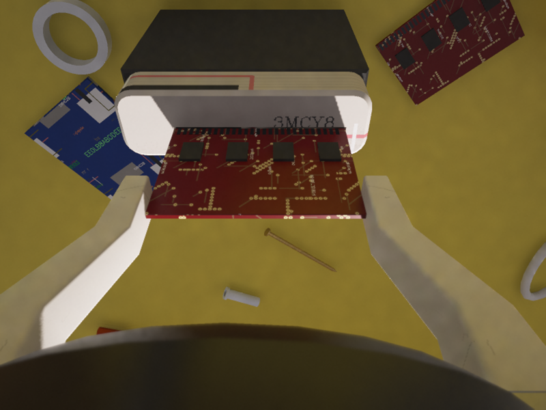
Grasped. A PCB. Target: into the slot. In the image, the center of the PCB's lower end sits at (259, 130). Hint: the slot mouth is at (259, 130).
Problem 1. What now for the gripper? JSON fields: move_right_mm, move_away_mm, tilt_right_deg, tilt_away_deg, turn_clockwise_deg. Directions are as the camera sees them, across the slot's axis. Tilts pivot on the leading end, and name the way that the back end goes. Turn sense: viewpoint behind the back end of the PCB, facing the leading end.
{"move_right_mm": 0.0, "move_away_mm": 0.2, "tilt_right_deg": 0, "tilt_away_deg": 0, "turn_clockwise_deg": 0}
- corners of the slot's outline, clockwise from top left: (172, 127), (346, 127), (345, 133), (174, 133)
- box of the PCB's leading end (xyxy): [176, 128, 342, 132]
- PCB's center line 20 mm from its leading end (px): (258, 165)
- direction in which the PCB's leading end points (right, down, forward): [0.00, -0.67, 0.74]
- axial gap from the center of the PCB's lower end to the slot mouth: 0.2 mm
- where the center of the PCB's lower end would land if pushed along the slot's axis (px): (259, 129)
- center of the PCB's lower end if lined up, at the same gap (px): (259, 130)
